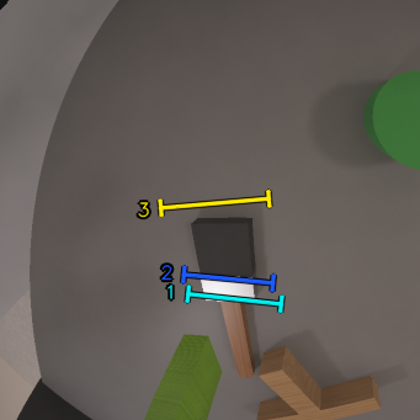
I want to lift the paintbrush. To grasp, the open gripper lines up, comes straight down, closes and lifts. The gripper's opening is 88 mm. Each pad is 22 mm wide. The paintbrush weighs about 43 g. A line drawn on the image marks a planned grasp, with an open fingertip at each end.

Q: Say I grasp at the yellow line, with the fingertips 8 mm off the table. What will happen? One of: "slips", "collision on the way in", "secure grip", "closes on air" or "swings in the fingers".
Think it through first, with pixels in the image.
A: Open fingertips: (160, 207) and (268, 198)
Way in: clear.
Between the pads: nothing. They close 4 mm to the side of it.
Answer: closes on air
